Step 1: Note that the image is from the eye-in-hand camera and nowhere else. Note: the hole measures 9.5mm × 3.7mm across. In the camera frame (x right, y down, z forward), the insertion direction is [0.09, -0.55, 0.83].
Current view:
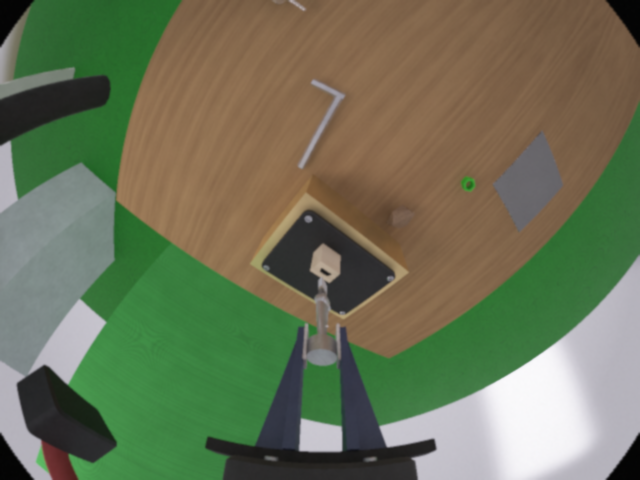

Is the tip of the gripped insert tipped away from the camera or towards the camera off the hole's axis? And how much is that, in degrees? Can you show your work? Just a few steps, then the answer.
Tip at (322, 280)
50 mm back along its center line: (322, 337)
If it were straight, that would be at (315, 340)
The difference has a component of 2.9 px towards the camera
At about 0.94 px/mm, that's 2.9 / 0.94 = 3.1 mm
Its rear end leans asin(3.1 / 50) = 4° that way, so its tip points away from the camera
Final answer: away, 4 deg

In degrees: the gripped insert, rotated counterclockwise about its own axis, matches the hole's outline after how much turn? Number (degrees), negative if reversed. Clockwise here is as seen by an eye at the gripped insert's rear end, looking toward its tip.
29

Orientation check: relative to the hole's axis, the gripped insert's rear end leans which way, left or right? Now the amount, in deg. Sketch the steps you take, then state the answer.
Tip at (322, 280)
50 mm back along its center line: (322, 337)
If it were straight, that would be at (315, 340)
The difference has a component of 6.2 px right
At about 1.82 px/mm, that's 6.2 / 1.82 = 3.4 mm
Its rear end leans asin(3.4 / 50) = 4° that way, so its tip points left
Final answer: right, 4 deg
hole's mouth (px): (325, 272)
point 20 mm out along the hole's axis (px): (323, 291)
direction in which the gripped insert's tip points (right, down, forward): [0.01, -0.50, 0.87]
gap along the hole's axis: 9.2 mm
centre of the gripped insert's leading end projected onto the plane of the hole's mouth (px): (323, 271)
